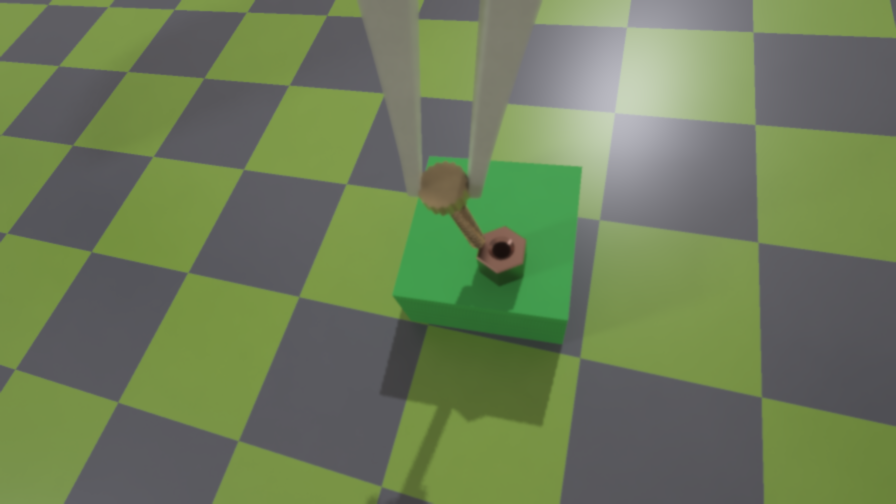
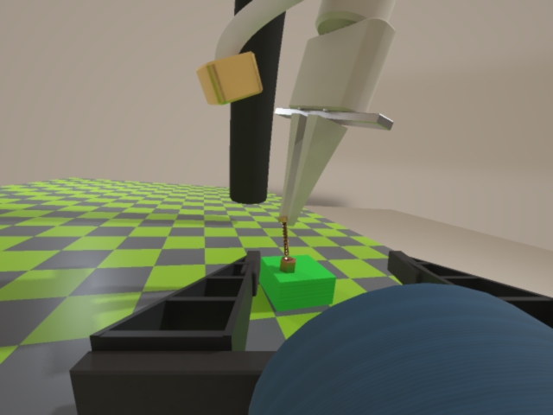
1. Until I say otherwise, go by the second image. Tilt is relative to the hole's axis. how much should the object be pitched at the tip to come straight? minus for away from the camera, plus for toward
-2°

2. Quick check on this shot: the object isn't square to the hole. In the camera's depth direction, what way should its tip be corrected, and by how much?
Away from the camera, 2°

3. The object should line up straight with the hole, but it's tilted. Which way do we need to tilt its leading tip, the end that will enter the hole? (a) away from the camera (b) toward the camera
a

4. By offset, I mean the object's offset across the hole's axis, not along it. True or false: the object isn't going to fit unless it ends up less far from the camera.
True

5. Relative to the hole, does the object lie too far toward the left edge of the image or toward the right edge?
It lies too far toward the left edge.

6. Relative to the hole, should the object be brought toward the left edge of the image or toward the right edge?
It should be brought toward the right edge.

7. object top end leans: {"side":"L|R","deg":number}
{"side":"L","deg":9}

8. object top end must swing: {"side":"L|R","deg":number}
{"side":"R","deg":9}
